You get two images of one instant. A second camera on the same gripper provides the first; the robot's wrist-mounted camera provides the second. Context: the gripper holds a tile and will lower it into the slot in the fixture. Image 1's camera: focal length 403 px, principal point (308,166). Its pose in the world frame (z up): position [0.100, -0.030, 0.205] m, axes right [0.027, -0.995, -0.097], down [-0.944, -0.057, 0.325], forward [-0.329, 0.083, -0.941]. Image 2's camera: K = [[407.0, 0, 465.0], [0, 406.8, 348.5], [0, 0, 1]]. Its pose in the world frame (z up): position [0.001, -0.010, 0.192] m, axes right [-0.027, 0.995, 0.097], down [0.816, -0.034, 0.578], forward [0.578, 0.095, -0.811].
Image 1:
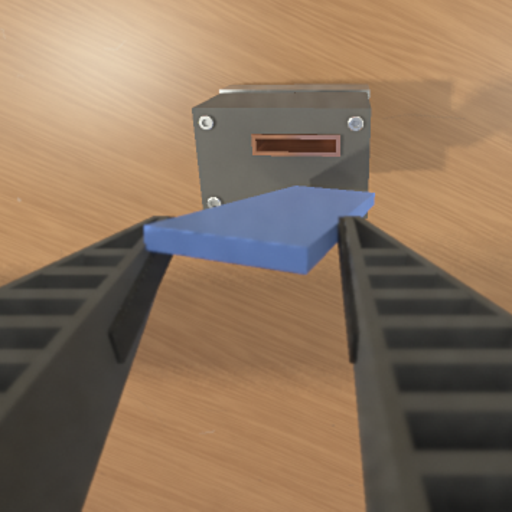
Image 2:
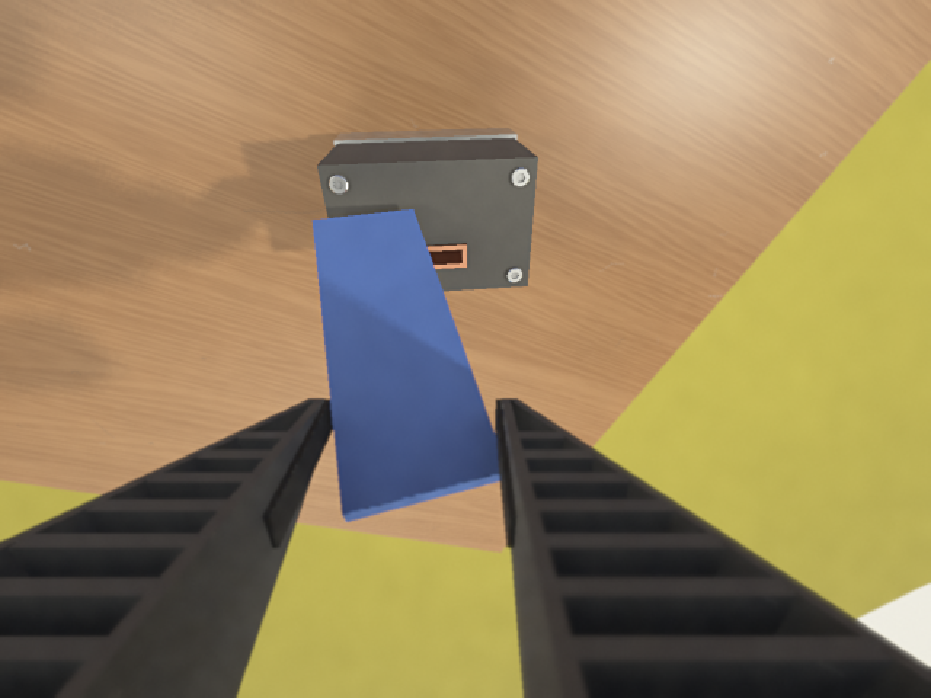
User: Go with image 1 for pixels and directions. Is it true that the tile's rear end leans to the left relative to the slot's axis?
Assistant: Yes
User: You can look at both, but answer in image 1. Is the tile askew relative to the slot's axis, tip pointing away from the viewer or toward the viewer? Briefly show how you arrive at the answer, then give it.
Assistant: Tip at (334,194)
50 mm back along its center line: (290,215)
If it were straight, that would be at (326,272)
The difference has a component of 40.1 px toward the viewer
At about 3.48 px/mm, that's 40.1 / 3.48 = 11.5 mm
Its rear end leans asin(11.5 / 50) = 13° that way, so its tip points away from the viewer
Final answer: Away
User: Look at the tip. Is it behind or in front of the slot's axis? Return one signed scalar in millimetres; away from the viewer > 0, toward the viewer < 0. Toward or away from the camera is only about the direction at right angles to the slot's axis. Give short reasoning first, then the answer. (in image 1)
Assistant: Image 1: tip at (334,194), slot at (295,145)
Image 2: tip at (365,220), slot at (418,258)
Let g be the gap along the axis, d the offset away from image 1's camera, and s the offset to the right in image 1
s ≈ 18.4 mm
In image 1 it looks 10.6 mm out along the axis: 0.3 g + 0.93 d - 0.19 s = 10.6
In image 2 it looks -11.1 mm out along the axis: 0.39 g - 0.91 d - 0.15 s = -11.1
Solving: g = 8.0 mm, d = 12.6 mm
Final answer: +12.6
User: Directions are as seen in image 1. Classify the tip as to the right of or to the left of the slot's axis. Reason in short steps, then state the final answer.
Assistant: Tip at (334,194), slot at (295,145)
Gap along the axis ≈ 7.8 mm
Pushed straight in, it lands at (334,187)
Its miss has a component of 48.1 px to the right
Scale that way ≈ 2.61 px/mm
Offset = 48.1 / 2.61 = 18.4 mm
Final answer: Right
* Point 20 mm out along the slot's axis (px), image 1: (287,162)
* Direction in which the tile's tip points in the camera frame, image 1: [0.28, -0.04, 0.96]
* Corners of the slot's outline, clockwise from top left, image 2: (372,254), (462,249), (462,263), (374,268)
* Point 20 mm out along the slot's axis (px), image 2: (418,284)
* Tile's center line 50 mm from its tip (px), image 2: (393,344)
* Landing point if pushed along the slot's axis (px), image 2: (367,212)
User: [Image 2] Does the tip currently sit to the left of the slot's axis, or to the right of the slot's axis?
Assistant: Left
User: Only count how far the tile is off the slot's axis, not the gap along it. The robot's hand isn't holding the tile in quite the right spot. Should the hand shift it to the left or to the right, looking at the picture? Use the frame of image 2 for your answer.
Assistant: It should shift it to the right.
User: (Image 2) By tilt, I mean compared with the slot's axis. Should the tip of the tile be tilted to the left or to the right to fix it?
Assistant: The tip should be tilted to the right.
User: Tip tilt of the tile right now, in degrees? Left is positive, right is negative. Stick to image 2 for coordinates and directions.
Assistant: +14°
